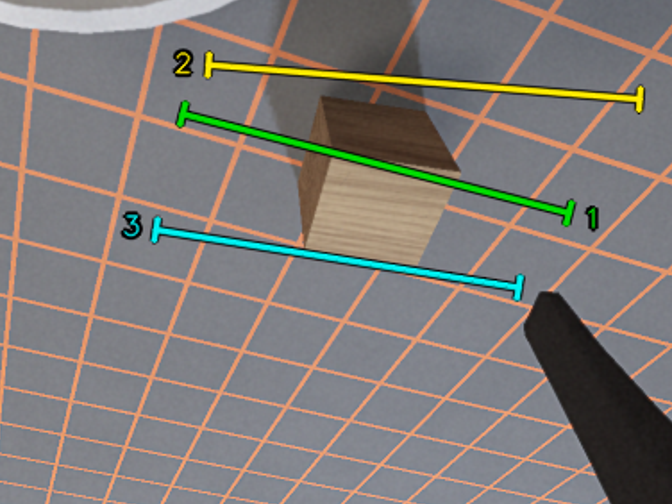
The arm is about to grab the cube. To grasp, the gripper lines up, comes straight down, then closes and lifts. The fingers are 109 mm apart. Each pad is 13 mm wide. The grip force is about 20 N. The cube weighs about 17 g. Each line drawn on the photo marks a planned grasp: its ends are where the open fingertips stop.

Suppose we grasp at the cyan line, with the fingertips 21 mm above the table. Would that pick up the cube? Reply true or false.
false
